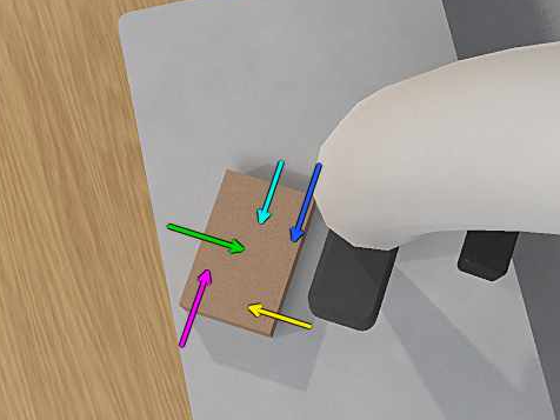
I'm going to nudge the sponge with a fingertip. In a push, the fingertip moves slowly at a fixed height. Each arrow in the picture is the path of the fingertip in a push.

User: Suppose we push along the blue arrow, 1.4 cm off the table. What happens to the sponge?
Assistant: It slides, and turns clockwise by about 15° (seen from above).
